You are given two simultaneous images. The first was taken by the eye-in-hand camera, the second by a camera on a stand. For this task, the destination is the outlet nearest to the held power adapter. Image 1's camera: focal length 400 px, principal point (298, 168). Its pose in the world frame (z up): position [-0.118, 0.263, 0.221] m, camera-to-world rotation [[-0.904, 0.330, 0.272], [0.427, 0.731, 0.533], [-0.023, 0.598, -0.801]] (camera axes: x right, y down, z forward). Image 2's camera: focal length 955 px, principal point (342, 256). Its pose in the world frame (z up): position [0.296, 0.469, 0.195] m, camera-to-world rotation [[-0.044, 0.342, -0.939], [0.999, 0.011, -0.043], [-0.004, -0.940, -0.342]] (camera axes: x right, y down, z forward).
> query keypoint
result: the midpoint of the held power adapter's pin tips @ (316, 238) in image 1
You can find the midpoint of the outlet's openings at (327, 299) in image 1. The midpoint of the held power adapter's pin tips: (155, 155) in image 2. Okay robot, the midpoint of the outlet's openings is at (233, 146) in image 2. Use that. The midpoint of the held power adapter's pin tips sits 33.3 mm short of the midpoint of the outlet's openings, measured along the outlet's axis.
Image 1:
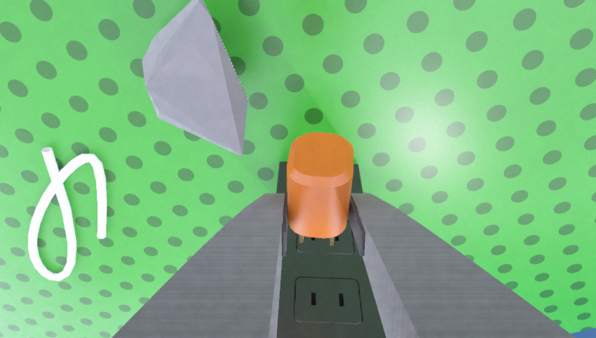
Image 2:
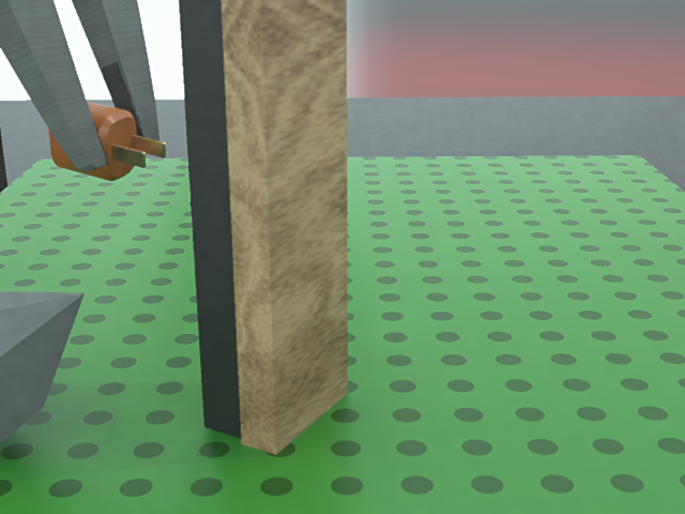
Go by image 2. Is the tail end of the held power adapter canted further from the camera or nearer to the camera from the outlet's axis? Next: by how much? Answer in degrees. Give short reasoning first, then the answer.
Tip at (155, 155)
20 mm back along its center line: (115, 145)
If it were straight, that would be at (116, 149)
The difference has a component of 1.7 px nearer to the camera
At about 1.69 px/mm, that's 1.7 / 1.69 = 1.0 mm
Its tail end leans asin(1.0 / 20) = 3° that way, so its tip points further from the camera
So: 3° nearer
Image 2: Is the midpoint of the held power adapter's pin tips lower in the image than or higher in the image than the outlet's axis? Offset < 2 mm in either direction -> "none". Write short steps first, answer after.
Tip at (155, 155), outlet at (233, 146)
Gap along the axis ≈ 33.3 mm
Pushed straight in, it lands at (223, 165)
Its miss has a component of 19.8 px toward the bottom of the picture
Scale that way ≈ 2.63 px/mm
Offset = 19.8 / 2.63 = 7.5 mm
So: lower
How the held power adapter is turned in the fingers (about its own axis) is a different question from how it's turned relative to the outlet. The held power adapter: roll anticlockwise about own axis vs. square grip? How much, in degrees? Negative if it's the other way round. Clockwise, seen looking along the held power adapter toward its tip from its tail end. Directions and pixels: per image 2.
-7
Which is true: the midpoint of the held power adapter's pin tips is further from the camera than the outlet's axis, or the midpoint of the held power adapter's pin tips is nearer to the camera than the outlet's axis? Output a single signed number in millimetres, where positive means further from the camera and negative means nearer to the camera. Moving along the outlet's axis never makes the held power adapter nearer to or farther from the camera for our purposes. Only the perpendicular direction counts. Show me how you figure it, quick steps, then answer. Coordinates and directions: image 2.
Image 2: tip at (155, 155), outlet at (233, 146)
Image 1: tip at (316, 238), outlet at (327, 299)
Let g be the gap along the axis, d the offset away from image 2's camera, and s the offset downward in image 2
s ≈ 7.5 mm
In image 2 it looks 30.1 mm out along the axis: 0.82 g - 0.57 d + 0.01 s = 30.1
In image 1 it looks -7.4 mm across the axis (right is positive): 0.91 d - 0.42 s = -7.4
Solving: g = 33.4 mm, d = -4.7 mm
So: -4.7
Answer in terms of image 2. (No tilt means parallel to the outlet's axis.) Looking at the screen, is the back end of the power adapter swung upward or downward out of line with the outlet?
upward
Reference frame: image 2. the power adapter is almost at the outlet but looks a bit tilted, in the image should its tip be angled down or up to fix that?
its tip should be angled up.
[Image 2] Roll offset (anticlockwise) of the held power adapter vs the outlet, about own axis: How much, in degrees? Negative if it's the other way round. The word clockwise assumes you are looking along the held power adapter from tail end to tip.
-5
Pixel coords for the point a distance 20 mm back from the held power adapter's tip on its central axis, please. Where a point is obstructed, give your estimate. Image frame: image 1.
(318, 206)
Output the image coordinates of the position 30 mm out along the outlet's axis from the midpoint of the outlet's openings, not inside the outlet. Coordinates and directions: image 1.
(332, 255)
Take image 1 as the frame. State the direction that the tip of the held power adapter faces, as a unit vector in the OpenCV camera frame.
[0.00, 0.74, 0.67]
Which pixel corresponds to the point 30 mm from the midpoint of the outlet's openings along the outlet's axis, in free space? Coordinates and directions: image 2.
(171, 138)
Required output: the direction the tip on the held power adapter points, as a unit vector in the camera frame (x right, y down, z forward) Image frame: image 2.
[0.88, 0.25, -0.41]
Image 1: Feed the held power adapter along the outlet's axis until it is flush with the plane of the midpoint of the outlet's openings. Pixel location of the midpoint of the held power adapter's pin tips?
(312, 288)
